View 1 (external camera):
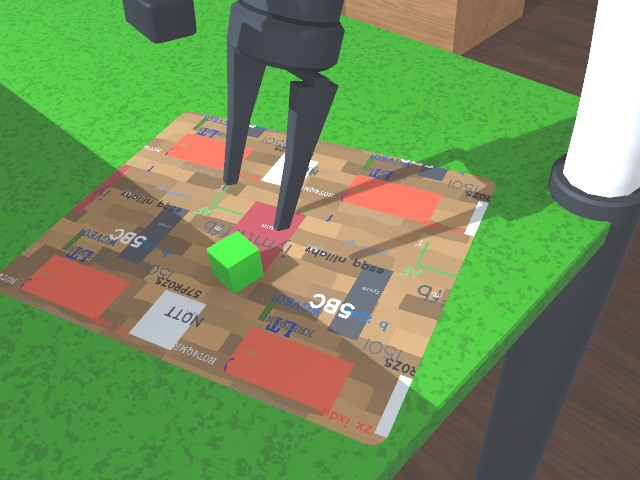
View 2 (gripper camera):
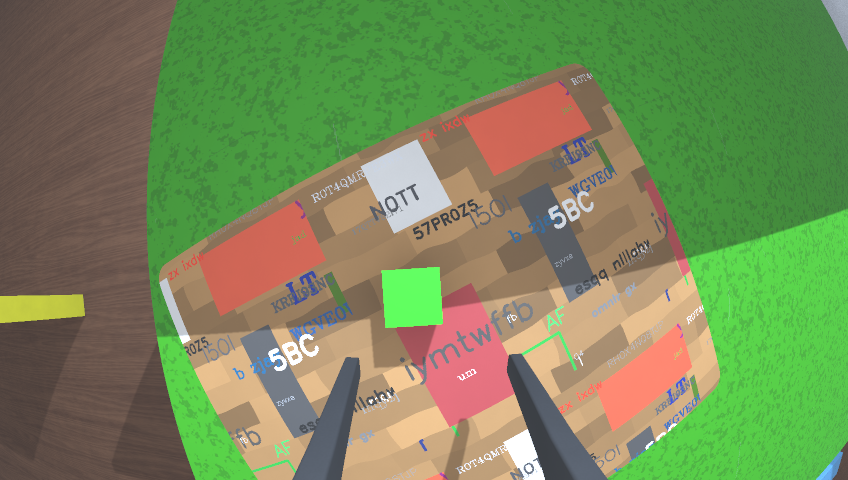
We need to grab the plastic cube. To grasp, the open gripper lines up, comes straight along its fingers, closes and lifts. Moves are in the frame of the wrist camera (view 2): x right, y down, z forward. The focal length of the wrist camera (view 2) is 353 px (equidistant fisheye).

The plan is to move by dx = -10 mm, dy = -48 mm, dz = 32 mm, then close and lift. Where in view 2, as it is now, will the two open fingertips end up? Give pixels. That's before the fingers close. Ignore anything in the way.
(349, 265) and (479, 264)

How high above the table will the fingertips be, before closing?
28 mm

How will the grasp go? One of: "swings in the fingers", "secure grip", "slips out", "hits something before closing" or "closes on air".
secure grip

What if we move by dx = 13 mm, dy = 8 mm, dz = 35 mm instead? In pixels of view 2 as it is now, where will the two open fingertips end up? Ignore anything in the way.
(393, 358) and (515, 354)

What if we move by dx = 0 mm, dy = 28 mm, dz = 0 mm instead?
(362, 415) and (504, 411)

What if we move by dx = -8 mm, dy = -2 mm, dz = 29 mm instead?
(355, 344) and (483, 343)

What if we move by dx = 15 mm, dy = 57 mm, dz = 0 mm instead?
(392, 460) and (525, 452)

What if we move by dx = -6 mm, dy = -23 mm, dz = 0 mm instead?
(346, 321) and (497, 319)

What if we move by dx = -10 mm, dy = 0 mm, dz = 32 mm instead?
(353, 346) and (479, 345)
